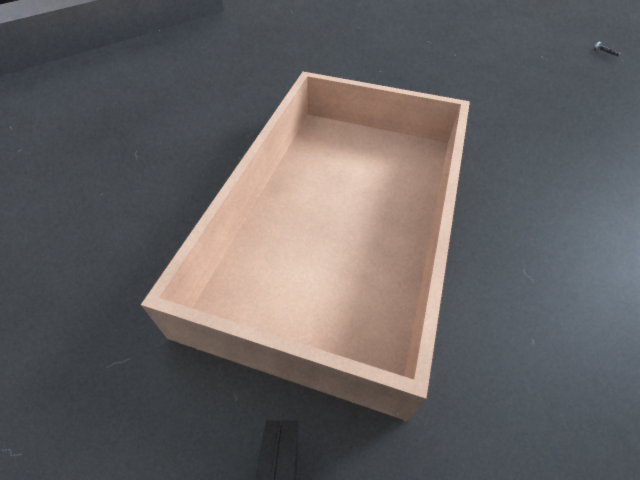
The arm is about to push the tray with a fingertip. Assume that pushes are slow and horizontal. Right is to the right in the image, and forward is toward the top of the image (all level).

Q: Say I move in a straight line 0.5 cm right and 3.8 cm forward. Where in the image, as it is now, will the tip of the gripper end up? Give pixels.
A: (303, 316)

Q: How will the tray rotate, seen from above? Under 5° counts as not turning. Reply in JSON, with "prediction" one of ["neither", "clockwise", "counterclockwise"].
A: {"prediction": "neither"}

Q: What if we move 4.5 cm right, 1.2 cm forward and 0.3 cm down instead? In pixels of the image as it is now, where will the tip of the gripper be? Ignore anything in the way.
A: (426, 395)

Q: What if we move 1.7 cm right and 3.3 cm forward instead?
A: (336, 330)

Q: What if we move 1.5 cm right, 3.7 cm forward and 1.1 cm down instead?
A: (331, 331)
